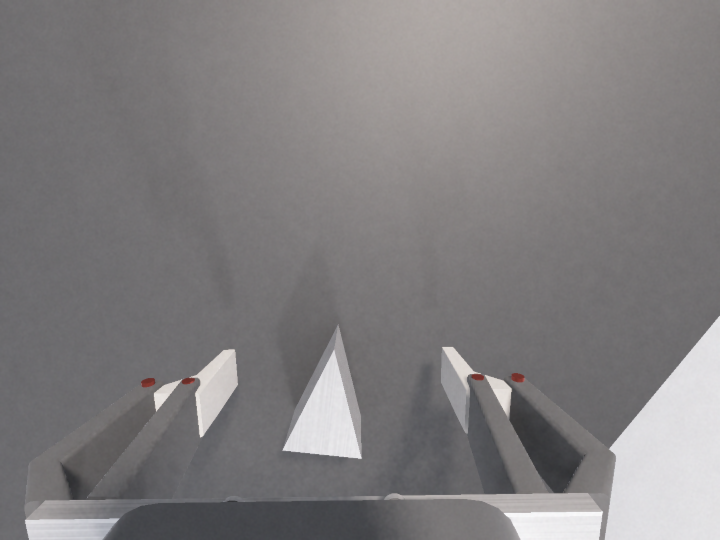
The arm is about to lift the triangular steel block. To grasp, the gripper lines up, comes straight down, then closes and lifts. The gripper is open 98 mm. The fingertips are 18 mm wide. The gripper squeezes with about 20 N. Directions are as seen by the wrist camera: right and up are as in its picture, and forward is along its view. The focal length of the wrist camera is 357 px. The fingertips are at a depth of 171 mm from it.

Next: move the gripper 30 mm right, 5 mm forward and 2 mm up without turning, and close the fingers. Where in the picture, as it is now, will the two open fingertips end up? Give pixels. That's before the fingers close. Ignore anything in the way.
[300, 360] and [499, 358]

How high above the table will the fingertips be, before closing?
18 mm

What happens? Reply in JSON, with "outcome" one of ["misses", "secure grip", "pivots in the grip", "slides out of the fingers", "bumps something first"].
{"outcome": "secure grip"}
